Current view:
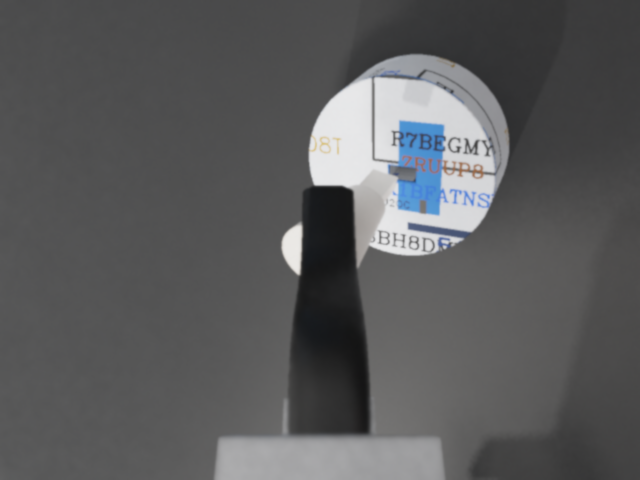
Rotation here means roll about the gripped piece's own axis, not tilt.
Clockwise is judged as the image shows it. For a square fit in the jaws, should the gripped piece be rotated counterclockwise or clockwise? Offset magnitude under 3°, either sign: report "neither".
neither
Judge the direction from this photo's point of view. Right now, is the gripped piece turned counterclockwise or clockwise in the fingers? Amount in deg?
0.6° clockwise
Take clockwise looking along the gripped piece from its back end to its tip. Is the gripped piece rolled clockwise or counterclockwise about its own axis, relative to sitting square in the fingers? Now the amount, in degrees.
0.6° clockwise
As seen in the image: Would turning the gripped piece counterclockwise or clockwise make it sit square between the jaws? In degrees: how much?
0.6° counterclockwise
